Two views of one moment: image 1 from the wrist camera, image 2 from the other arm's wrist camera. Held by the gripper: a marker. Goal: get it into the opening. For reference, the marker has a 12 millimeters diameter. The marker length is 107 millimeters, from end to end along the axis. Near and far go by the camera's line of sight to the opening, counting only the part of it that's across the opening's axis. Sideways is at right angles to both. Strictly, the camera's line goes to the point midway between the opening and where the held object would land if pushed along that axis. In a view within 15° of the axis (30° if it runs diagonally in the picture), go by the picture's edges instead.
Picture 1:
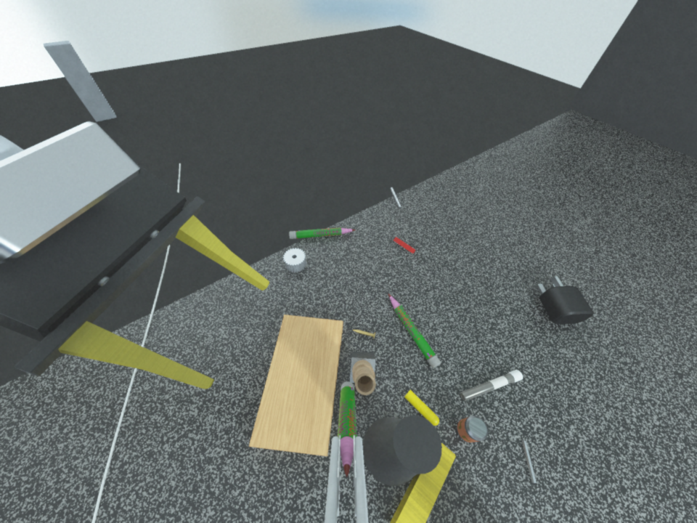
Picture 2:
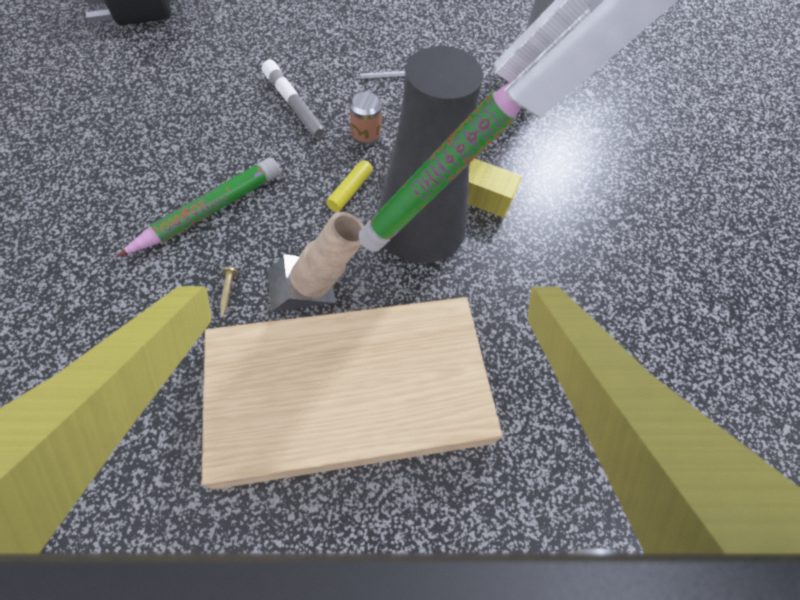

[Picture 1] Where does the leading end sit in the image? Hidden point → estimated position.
[347, 387]
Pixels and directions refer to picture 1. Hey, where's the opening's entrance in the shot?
[365, 384]
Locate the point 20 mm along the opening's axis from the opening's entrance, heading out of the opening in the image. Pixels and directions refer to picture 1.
[366, 391]
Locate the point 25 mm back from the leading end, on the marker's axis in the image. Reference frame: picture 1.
[347, 400]
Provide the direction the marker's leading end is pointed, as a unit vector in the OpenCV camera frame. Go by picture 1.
[0.00, 0.06, 1.00]
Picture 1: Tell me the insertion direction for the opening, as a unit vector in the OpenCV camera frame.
[0.00, 0.15, 0.99]
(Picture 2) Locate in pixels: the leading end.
[368, 241]
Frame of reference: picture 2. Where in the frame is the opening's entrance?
[348, 228]
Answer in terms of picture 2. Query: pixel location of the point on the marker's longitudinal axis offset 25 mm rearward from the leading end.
[401, 208]
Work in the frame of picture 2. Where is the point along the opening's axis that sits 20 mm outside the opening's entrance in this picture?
[368, 203]
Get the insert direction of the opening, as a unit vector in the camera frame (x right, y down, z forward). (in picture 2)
[-0.52, 0.47, 0.72]
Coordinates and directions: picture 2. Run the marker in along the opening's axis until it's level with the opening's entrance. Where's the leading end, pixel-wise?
[354, 258]
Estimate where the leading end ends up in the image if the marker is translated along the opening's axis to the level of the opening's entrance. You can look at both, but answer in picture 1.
[347, 383]
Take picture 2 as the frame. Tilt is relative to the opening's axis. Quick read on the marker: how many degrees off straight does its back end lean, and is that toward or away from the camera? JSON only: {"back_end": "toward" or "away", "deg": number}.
{"back_end": "away", "deg": 3}
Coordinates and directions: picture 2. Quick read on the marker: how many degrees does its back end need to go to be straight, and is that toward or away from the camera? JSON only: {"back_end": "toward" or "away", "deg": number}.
{"back_end": "toward", "deg": 3}
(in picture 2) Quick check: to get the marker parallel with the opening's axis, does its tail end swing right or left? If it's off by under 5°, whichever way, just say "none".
none
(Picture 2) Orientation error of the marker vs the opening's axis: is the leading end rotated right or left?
left
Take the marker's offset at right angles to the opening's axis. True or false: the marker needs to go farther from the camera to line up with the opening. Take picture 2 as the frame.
True
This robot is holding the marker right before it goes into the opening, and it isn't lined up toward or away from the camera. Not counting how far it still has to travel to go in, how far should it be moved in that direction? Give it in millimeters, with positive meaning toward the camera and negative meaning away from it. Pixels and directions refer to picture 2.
-12.8 mm
